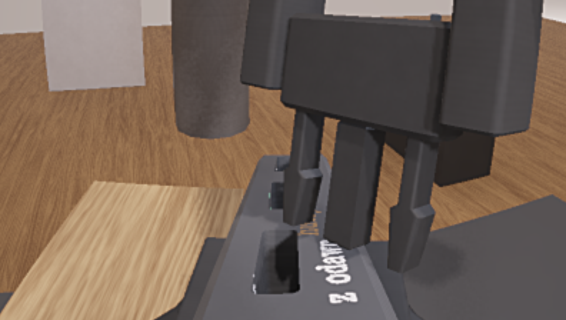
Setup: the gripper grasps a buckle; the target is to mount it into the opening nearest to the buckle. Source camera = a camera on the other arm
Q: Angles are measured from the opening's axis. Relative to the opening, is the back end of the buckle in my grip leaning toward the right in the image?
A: Yes

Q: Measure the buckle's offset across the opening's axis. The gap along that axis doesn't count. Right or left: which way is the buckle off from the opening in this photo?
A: It's off to the right.

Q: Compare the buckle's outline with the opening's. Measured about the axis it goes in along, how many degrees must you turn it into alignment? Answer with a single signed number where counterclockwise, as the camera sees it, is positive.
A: -43 degrees

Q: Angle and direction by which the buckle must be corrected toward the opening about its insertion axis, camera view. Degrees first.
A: 43° clockwise

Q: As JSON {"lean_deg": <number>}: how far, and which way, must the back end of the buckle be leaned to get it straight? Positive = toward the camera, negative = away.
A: {"lean_deg": -4}

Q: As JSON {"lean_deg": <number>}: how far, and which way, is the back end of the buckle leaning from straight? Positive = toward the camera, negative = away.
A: {"lean_deg": 4}
